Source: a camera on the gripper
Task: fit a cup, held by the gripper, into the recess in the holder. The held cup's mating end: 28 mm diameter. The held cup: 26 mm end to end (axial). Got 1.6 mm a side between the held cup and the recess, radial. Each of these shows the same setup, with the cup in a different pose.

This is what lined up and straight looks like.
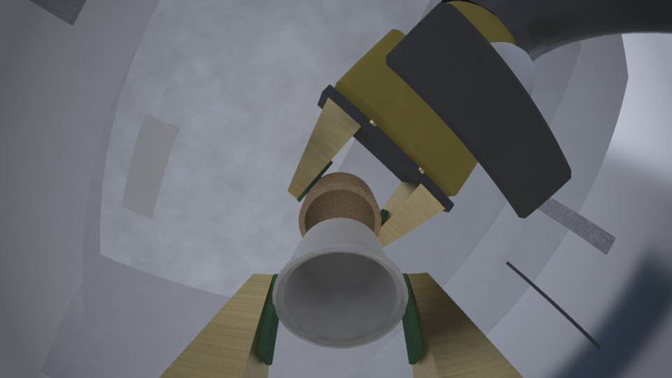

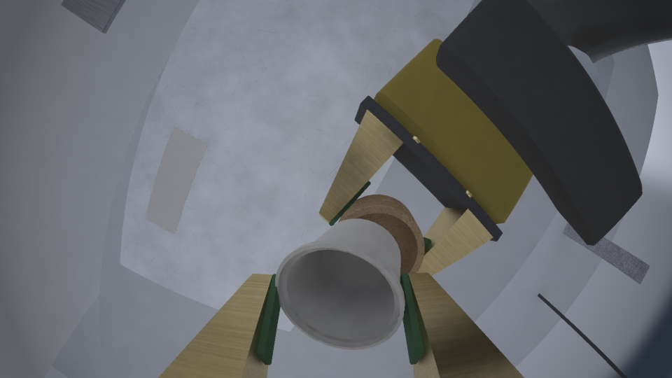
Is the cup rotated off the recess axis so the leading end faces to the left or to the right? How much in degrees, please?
right, 9.7°

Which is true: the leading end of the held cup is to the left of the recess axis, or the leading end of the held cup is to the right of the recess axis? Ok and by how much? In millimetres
left, 6 mm

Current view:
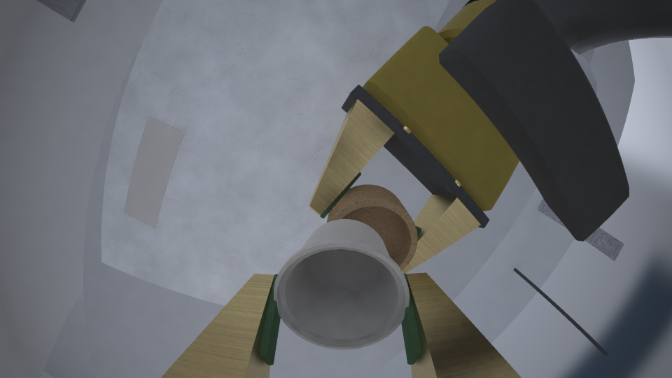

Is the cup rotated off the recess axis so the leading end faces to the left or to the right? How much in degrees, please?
right, 2.0°

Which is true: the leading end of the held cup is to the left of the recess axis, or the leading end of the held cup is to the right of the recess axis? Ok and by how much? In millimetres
left, 10 mm

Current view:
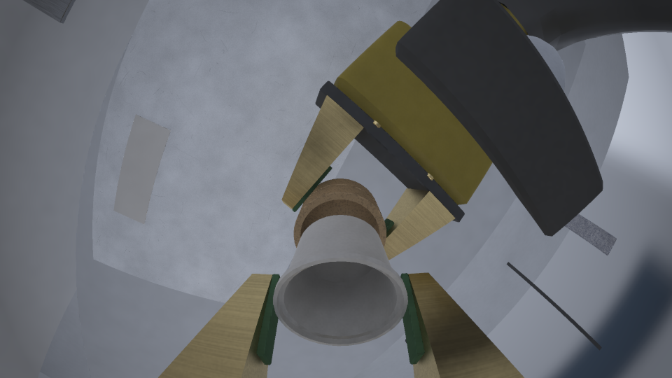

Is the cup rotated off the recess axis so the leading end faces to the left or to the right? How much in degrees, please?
right, 0.1°

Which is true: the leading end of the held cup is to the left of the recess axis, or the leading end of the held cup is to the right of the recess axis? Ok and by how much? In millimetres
0 mm

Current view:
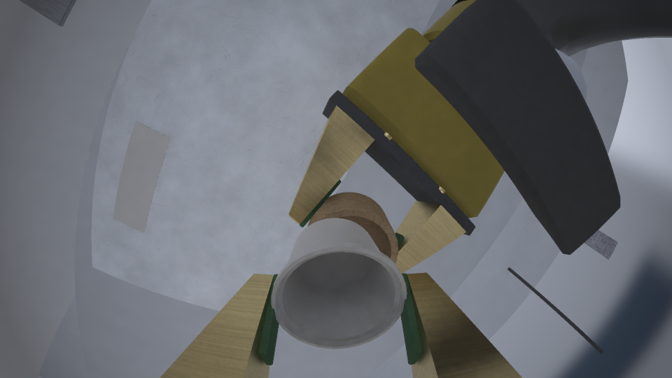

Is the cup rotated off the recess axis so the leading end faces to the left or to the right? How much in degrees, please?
left, 4.5°

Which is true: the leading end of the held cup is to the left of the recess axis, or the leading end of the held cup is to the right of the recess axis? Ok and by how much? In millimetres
left, 6 mm
